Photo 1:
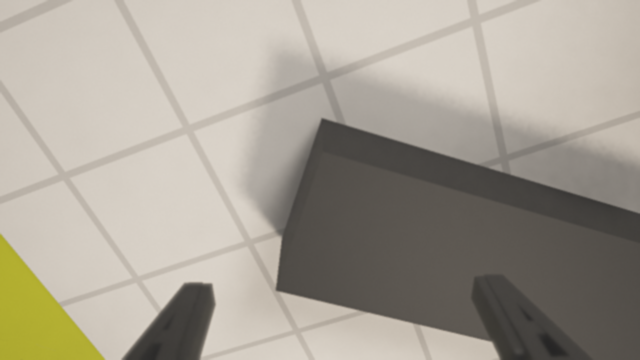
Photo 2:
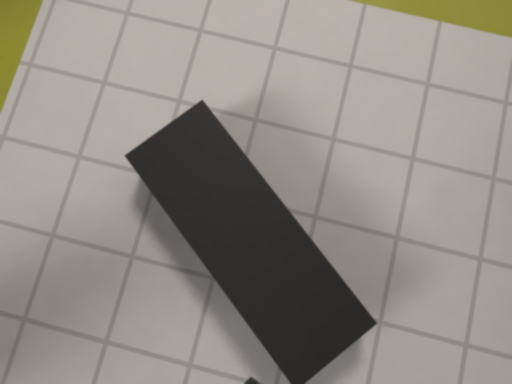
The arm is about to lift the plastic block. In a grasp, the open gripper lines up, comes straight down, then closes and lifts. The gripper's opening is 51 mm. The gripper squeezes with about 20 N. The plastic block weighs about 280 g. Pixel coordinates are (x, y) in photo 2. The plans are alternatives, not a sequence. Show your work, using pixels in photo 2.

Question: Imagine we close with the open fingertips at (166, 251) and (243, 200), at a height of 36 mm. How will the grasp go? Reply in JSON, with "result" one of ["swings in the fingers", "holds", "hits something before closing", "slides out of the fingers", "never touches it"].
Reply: Way in: clear.
Between the pads: nothing. They close 2 mm short of it.
Answer: {"result": "never touches it"}

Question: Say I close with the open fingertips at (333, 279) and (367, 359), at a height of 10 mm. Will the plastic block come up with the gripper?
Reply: Way in: a finger hits the plastic block at (336, 282).
Answer: No.
